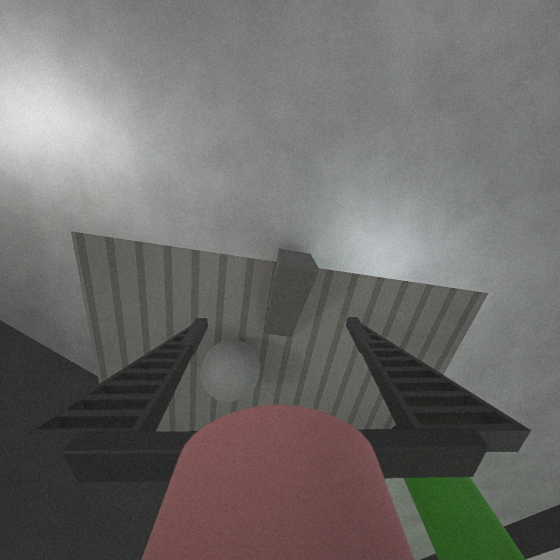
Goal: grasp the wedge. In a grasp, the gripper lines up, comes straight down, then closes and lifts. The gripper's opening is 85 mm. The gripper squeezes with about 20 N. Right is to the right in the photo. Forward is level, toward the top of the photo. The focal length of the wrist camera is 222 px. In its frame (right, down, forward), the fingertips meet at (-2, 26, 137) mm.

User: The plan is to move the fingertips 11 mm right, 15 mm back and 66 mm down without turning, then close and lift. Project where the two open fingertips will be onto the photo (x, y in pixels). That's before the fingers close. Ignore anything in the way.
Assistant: (242, 296) and (335, 296)

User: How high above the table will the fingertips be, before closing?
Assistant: 28 mm

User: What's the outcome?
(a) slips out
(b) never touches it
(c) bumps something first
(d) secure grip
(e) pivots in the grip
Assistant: d

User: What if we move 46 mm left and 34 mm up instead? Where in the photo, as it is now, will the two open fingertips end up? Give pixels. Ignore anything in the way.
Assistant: (89, 363) and (270, 361)

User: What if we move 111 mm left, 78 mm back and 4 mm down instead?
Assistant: (74, 409) and (187, 408)

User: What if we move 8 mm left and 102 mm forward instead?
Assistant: (162, 123) and (354, 124)

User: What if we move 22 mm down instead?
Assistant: (217, 305) and (337, 304)

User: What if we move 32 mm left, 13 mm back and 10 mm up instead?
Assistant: (151, 351) and (295, 350)

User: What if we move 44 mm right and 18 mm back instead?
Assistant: (280, 345) and (411, 345)

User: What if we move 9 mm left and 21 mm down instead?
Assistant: (204, 306) and (324, 305)
